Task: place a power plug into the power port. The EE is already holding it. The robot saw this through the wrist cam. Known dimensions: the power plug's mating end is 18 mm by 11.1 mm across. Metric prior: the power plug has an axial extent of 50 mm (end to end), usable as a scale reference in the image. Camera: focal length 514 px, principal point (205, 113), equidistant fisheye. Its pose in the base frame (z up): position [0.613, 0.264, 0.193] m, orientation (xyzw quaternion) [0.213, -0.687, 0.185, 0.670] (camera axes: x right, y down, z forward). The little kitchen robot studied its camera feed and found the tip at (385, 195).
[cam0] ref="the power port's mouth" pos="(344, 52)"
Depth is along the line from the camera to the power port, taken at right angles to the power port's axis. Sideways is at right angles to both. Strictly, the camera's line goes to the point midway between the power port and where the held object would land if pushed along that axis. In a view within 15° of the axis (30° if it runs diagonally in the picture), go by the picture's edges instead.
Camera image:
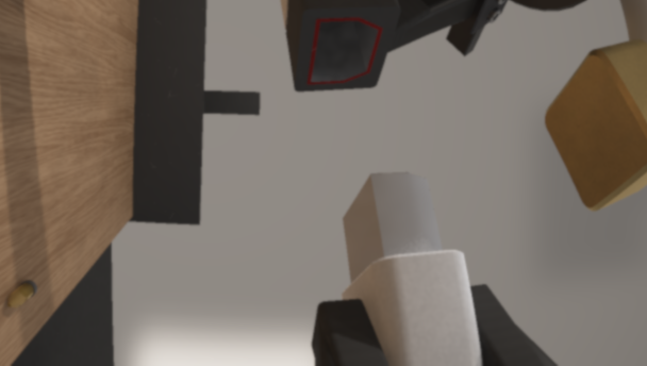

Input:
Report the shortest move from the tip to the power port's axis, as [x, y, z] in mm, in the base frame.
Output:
[4.3, 0.3, -3.7]
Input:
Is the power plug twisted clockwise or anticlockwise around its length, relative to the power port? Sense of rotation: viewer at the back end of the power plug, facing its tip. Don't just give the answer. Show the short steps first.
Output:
Across its tip, its midline runs from (355, 196) to (413, 194)
Matched to the power port, that would run from (354, 198) to (414, 193)
So it's rolled about 5° clockwise
=> Clockwise
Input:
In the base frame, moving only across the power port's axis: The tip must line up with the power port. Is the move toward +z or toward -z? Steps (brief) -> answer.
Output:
Move to the right ≈ -1.9 mm, along [0.35, -0.06, 0.93]
Move away from the viewer ≈ -5.3 mm, along [-0.94, -0.02, 0.35]
z: -1.9 × 0.93 + -5.3 × 0.35 = -3.6 mm
=> -z
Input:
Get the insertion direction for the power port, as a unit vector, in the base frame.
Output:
[0.00, -1.00, -0.07]
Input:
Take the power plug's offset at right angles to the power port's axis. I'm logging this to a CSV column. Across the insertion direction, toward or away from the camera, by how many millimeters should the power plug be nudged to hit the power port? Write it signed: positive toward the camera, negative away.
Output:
5.3
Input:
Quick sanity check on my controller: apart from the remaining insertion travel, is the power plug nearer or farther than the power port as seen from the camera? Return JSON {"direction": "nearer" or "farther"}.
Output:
{"direction": "farther"}
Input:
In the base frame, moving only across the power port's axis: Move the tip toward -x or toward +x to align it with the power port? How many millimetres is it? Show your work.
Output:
Move to the right ≈ -1.9 mm, along [0.35, -0.06, 0.93]
Move away from the viewer ≈ -5.3 mm, along [-0.94, -0.02, 0.35]
x: -1.9 × 0.35 + -5.3 × -0.94 = 4.3 mm
=> 4.3 mm +x
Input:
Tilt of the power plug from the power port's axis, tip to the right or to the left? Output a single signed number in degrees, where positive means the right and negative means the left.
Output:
0
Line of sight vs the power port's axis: 53 degrees
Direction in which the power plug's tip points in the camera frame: [-0.01, -0.83, 0.56]
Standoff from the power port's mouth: 28.2 mm
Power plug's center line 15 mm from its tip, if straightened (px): (399, 278)
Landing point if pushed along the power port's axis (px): (357, 66)
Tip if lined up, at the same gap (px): (371, 186)
